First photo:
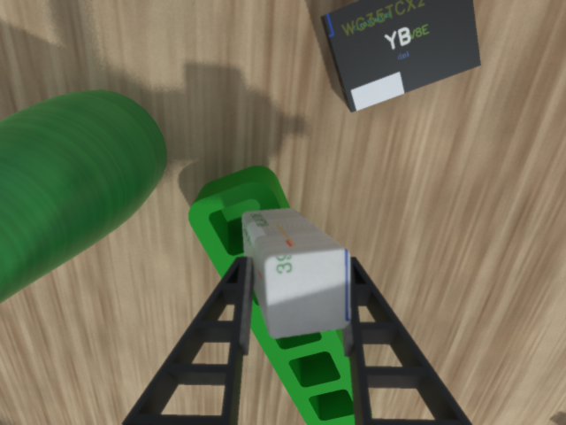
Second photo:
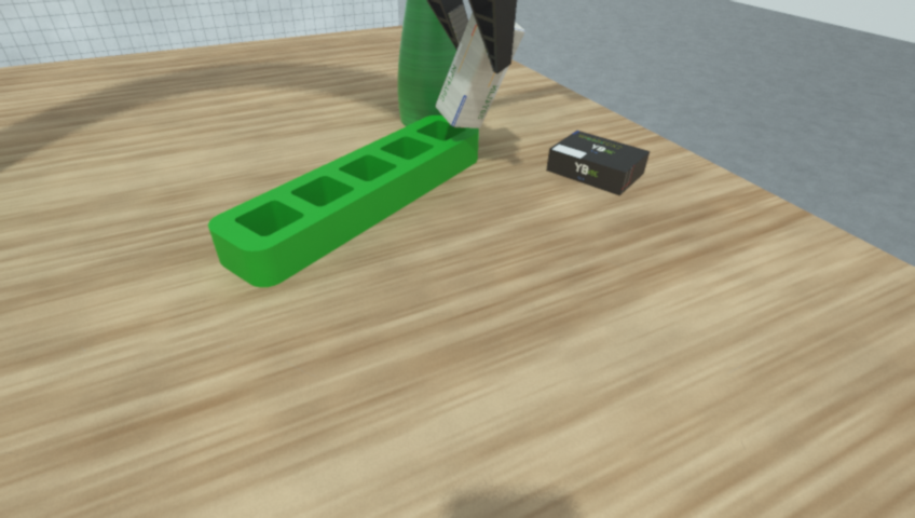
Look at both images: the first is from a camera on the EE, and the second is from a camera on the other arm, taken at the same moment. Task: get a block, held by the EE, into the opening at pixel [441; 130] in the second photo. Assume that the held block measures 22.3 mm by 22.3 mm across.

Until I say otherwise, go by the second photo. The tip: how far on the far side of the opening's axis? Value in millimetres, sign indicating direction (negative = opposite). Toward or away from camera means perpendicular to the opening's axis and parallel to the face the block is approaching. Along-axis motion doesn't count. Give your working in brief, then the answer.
The second photo: tip at (458, 117), opening at (441, 130)
The first photo: tip at (270, 236), opening at (242, 228)
Let g be the gap along the axis, d the offset away from the second photo's camera, and s the offset to the right in the second photo
s ≈ 10.1 mm
In the second photo it looks 7.6 mm out along the axis: 0.92 g + 0.39 d - 0.01 s = 7.6
In the first photo it looks 11.9 mm across the axis (right is positive): -0.97 d + 0.26 s = 11.9
Solving: g = 12.4 mm, d = -9.6 mm
=> -9.6
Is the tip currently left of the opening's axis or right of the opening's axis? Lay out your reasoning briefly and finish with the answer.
Tip at (458, 117), opening at (441, 130)
Gap along the axis ≈ 12.5 mm
Pushed straight in, it lands at (457, 136)
Its miss has a component of 16.3 px right
Scale that way ≈ 1.62 px/mm
Offset = 16.3 / 1.62 = 10.1 mm
=> Right
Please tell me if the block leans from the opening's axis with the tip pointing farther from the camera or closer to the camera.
Farther
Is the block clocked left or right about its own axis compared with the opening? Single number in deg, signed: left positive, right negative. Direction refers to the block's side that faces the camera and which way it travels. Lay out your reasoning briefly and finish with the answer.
Across its tip, its midline runs from (442, 115) to (472, 118)
Matched to the opening, that would run from (447, 119) to (468, 114)
So it's rolled about 21° left
=> +21
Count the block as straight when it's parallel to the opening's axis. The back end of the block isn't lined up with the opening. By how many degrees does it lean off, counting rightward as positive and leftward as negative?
+21°
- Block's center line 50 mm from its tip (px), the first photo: (300, 281)
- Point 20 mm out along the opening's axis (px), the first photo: (235, 253)
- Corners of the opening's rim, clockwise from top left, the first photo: (206, 214), (255, 196), (277, 241), (229, 257)
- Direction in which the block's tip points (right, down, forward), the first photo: [-0.21, -0.19, 0.96]
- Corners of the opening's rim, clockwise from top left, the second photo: (414, 131), (438, 119), (468, 129), (444, 141)
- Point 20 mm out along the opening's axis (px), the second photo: (441, 98)
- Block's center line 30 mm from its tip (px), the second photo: (478, 70)
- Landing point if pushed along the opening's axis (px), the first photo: (271, 221)
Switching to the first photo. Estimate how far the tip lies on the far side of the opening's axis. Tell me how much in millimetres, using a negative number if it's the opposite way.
-6.3
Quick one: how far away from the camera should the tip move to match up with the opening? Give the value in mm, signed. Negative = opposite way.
+6.3
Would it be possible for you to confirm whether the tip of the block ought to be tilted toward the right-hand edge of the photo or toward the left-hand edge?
It ought to be tilted toward the right-hand edge.
